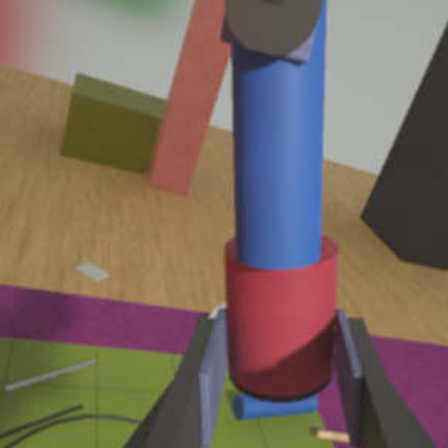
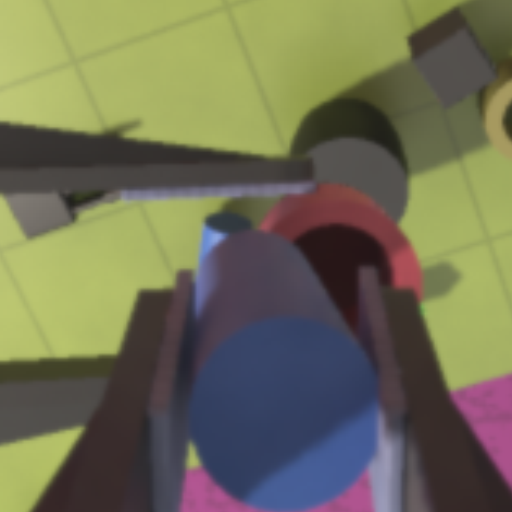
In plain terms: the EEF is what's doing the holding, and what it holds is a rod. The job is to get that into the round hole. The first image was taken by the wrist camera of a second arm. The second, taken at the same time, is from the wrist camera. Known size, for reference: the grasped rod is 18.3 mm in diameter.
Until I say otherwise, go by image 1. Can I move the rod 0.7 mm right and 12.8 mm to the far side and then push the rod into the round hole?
No. Swing the rod's tail end 4 deg to the near side, pivoting on its tip. Then make that move, and push it straight in.
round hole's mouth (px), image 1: (281, 246)
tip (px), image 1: (277, 255)
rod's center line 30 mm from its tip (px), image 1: (278, 111)
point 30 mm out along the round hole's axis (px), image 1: (281, 118)
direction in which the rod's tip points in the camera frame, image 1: [-0.01, 0.96, 0.28]
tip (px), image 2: (253, 289)
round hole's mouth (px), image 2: (335, 287)
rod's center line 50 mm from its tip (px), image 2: (274, 367)
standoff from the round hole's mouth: 2.6 mm
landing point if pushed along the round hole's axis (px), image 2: (254, 286)
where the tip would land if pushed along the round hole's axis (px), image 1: (277, 266)
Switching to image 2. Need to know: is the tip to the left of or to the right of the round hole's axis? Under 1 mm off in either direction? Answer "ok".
left
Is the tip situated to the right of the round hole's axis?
no
